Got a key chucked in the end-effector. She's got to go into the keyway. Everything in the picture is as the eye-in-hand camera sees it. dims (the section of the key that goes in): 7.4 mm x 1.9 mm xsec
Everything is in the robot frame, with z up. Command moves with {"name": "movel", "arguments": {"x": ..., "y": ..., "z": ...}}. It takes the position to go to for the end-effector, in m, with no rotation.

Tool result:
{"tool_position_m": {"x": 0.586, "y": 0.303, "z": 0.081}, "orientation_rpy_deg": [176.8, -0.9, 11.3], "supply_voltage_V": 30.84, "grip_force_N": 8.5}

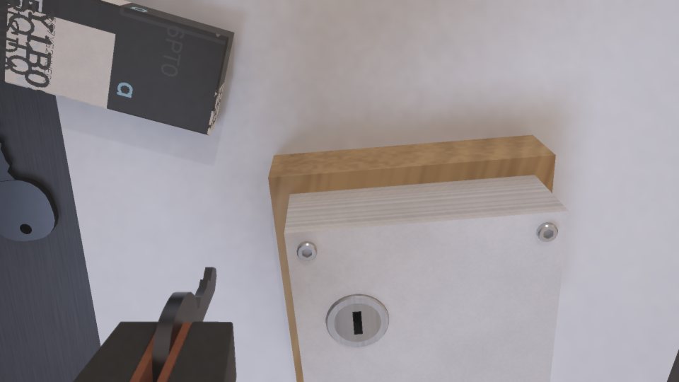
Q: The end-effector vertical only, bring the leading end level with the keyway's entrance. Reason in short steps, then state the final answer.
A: Now at {"x": 0.586, "y": 0.303, "z": 0.081}
Move by {"x": 0.000, "y": 0.000, "z": -0.003}
x: 0.586 + 0.000 = 0.586
y: 0.303 + 0.000 = 0.303
z: 0.081 - 0.003 = 0.078
=> {"name": "movel", "arguments": {"x": 0.586, "y": 0.303, "z": 0.078}}
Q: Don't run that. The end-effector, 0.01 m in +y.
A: {"name": "movel", "arguments": {"x": 0.586, "y": 0.313, "z": 0.081}}
